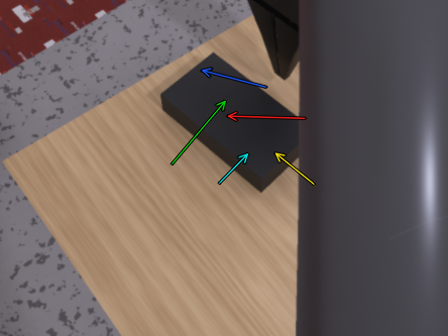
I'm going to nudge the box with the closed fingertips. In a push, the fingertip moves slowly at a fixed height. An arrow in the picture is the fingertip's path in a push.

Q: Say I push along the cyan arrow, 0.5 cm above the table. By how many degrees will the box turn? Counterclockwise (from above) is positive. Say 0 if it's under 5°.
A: 13
